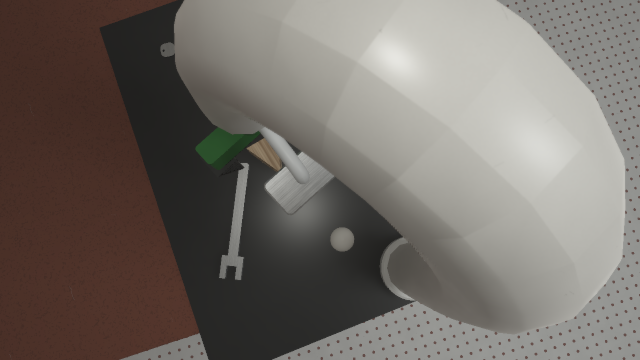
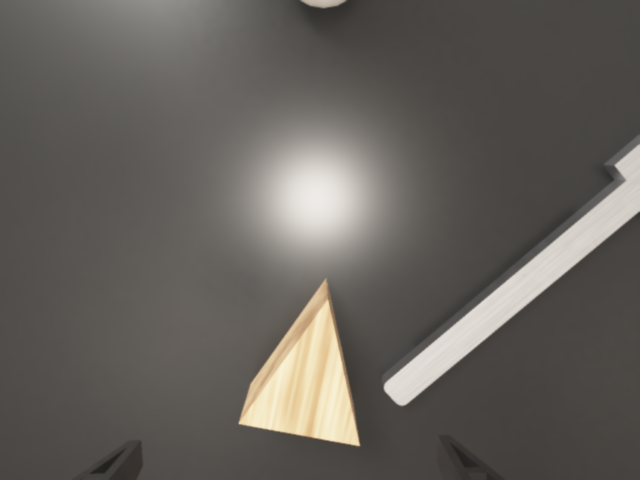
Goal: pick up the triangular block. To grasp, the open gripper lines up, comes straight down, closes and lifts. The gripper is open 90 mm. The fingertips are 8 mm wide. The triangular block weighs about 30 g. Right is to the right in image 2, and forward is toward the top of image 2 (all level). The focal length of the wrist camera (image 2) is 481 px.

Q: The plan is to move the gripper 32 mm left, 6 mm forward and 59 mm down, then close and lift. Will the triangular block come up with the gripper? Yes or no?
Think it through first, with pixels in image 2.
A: Open fingertips: (115, 356) and (327, 353)
Their height above the table: 19 mm
Way in: a finger hits the triangular block at (337, 378).
Answer: No

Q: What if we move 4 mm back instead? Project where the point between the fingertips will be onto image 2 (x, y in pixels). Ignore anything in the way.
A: (289, 462)

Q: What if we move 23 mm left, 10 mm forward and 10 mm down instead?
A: (221, 402)
